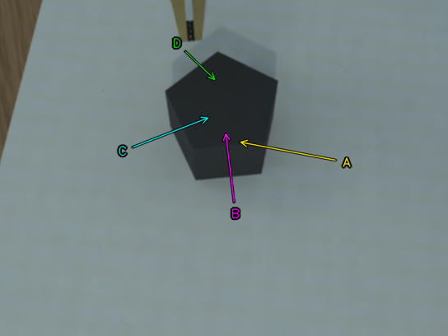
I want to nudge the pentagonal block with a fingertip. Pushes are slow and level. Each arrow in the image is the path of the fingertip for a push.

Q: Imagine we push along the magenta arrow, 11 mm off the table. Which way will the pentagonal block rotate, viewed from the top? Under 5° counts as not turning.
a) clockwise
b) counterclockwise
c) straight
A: c
